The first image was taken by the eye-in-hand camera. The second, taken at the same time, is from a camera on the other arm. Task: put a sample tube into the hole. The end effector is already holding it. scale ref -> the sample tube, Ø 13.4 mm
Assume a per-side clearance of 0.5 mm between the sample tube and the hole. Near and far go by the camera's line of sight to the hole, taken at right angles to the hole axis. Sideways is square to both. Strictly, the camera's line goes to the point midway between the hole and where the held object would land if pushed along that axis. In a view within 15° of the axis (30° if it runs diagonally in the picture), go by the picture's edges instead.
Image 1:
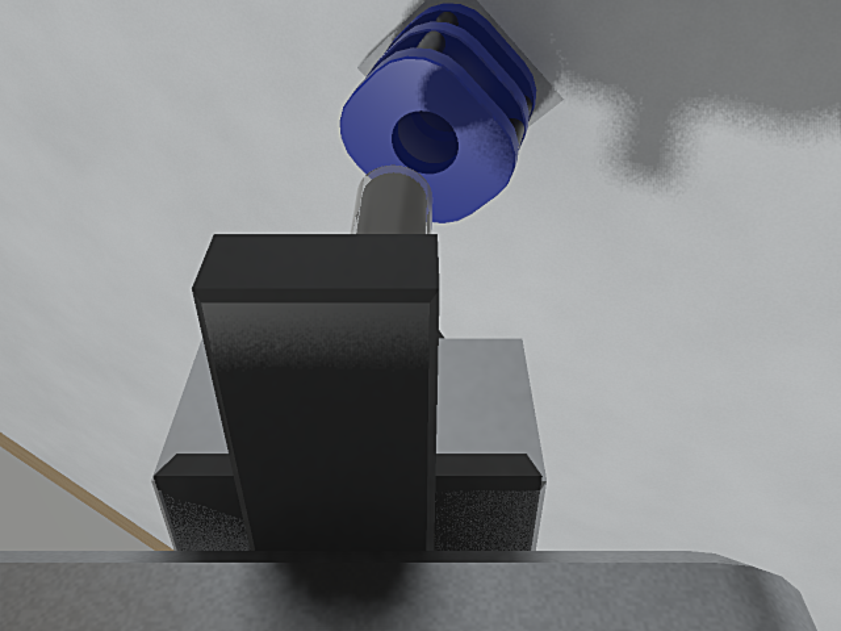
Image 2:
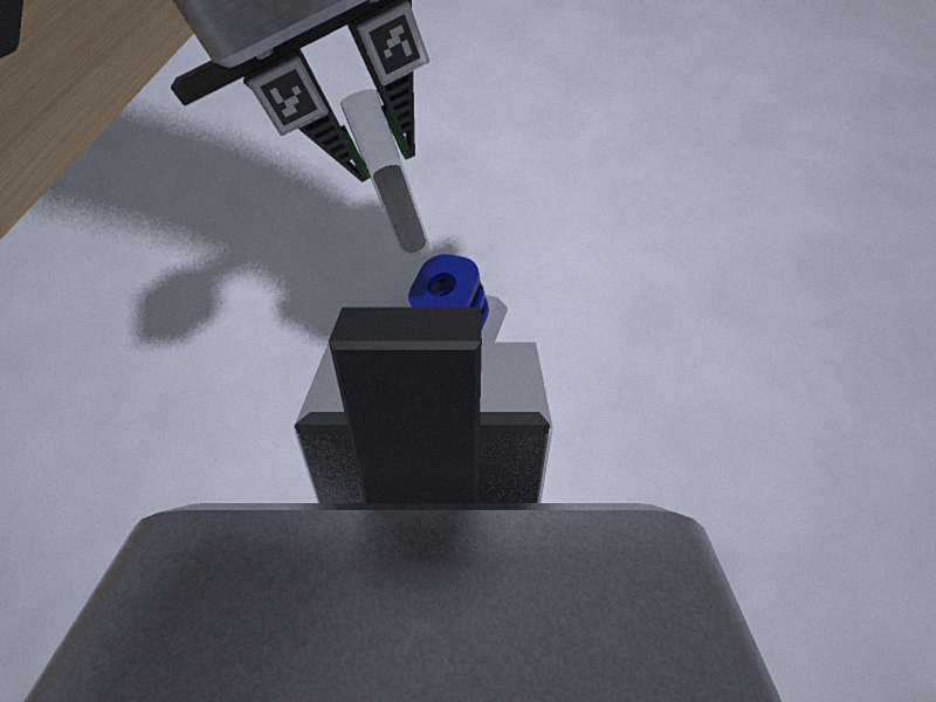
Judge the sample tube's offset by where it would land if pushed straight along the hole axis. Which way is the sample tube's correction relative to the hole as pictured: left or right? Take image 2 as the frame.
Right

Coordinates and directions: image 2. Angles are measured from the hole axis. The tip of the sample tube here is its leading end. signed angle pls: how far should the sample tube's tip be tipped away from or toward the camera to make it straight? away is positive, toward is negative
+13°

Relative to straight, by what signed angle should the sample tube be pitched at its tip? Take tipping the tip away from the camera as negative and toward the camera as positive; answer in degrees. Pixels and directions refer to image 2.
-13°
